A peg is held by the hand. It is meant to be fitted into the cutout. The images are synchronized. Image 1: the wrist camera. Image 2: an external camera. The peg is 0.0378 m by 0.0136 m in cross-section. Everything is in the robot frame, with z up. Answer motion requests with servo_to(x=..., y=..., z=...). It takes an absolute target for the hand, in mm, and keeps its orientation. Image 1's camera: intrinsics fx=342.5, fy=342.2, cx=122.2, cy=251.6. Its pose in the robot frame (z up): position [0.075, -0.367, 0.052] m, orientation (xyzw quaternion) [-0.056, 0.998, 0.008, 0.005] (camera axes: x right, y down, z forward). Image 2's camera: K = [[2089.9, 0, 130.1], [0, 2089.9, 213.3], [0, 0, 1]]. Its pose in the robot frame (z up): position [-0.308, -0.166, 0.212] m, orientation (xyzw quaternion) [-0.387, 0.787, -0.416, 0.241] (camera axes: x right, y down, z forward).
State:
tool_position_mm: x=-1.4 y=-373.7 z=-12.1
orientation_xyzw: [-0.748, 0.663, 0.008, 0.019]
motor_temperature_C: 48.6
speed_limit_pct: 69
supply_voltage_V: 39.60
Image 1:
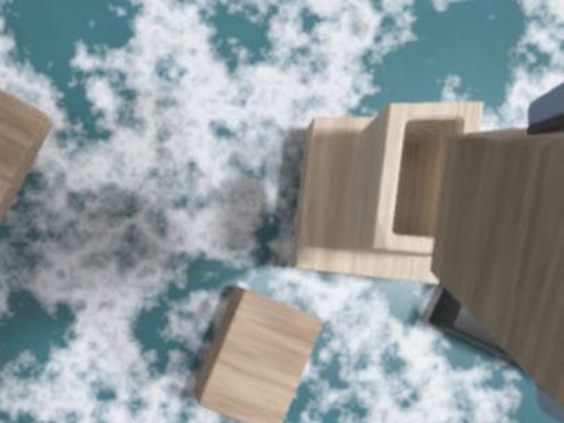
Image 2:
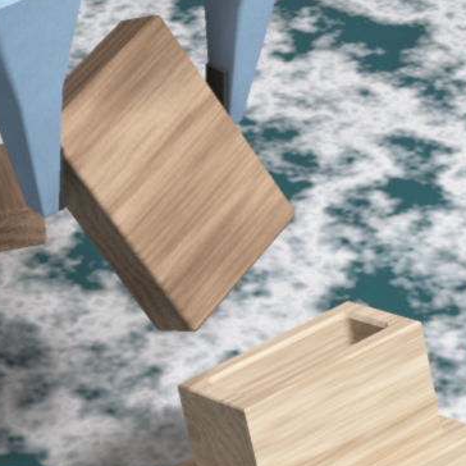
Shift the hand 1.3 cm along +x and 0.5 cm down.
servo_to(x=11.6, y=-373.7, z=-17.1)
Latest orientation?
[-0.748, 0.663, 0.008, 0.019]
